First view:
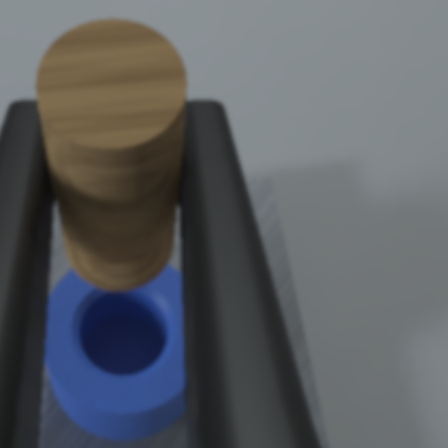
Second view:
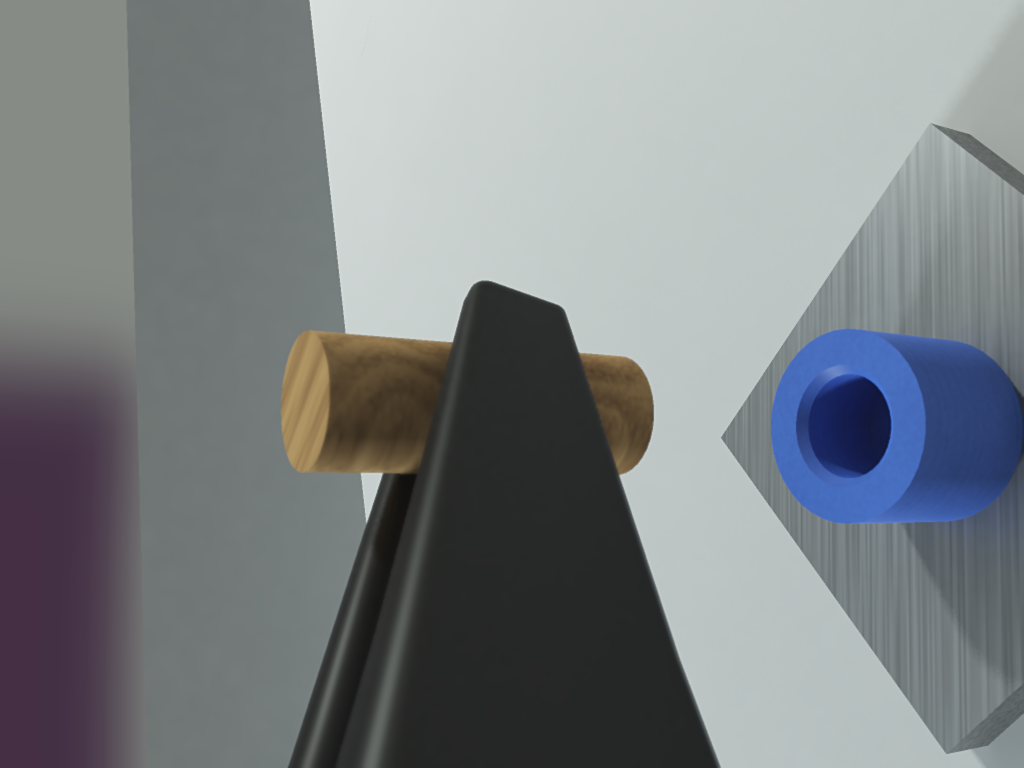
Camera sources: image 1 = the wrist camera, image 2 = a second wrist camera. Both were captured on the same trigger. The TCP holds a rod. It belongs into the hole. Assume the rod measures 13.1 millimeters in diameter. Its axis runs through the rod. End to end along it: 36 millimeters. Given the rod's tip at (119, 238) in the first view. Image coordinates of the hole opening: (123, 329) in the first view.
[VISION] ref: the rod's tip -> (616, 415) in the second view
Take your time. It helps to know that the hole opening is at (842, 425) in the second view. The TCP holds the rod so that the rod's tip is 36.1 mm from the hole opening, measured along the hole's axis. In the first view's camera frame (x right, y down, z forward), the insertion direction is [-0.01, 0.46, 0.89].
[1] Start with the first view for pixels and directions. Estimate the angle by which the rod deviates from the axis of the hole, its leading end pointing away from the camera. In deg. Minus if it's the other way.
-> 0
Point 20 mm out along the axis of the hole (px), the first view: (121, 284)
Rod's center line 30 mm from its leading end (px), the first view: (113, 114)
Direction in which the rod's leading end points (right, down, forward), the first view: [-0.01, 0.46, 0.89]
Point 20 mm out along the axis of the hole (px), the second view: (725, 420)
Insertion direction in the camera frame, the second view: [0.86, 0.05, 0.51]
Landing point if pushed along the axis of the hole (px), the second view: (842, 425)
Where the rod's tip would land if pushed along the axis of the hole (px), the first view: (123, 330)
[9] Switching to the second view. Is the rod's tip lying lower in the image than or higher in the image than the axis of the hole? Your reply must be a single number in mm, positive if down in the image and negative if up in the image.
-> 0.0
